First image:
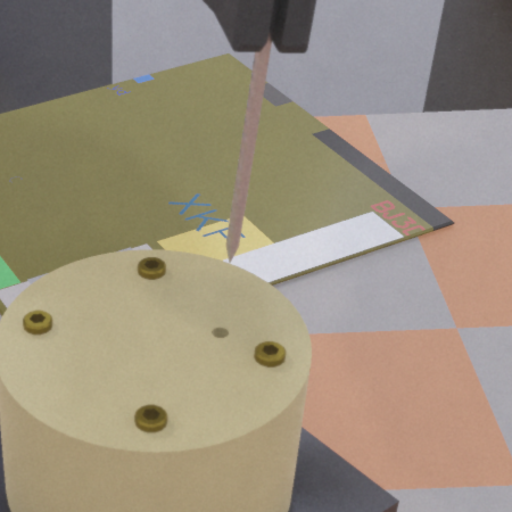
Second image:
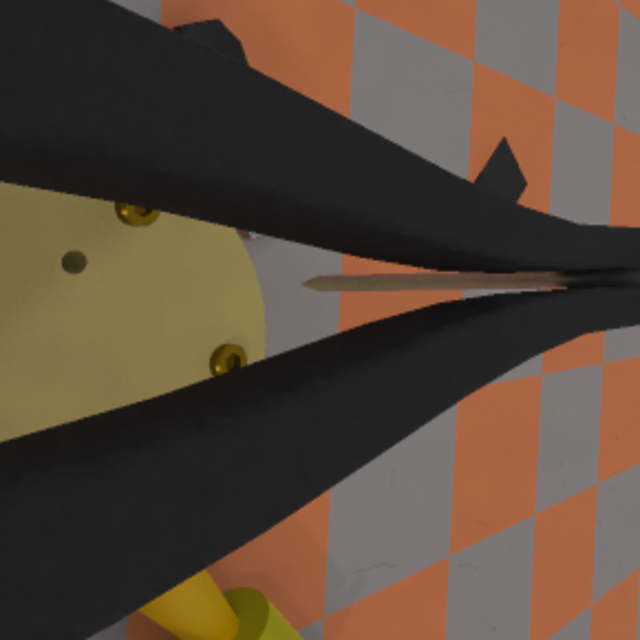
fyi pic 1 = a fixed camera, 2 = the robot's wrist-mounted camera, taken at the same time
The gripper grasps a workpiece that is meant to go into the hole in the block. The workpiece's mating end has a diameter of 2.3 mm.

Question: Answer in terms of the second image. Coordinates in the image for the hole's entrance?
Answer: [74, 262]
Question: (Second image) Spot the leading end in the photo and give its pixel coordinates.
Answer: [301, 284]
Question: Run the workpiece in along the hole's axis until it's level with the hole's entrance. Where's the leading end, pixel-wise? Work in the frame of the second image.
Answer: [167, 276]
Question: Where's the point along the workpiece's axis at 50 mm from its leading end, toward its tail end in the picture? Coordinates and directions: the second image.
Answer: [633, 277]
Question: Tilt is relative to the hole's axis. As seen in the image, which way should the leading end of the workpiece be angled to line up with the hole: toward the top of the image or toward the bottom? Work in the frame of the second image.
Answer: top
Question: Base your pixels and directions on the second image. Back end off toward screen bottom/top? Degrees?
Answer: Toward screen top, 3.5°
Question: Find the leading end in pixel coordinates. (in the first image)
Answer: [229, 262]
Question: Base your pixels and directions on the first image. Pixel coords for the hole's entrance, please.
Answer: [220, 332]
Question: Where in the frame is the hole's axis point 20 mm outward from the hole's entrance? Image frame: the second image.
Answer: [179, 267]
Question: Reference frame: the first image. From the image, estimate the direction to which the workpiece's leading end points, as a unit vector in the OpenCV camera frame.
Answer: [-0.02, 0.74, 0.68]
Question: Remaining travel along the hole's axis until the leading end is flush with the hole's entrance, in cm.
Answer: 2.6 cm
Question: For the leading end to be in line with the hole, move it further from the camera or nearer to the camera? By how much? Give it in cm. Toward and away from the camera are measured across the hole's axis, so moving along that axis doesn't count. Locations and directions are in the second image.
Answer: nearer, 1.4 cm
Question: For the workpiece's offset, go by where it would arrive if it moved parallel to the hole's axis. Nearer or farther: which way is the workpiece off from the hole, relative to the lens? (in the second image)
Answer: Farther
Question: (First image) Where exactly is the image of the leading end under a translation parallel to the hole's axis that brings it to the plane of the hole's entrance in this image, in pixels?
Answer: [220, 378]
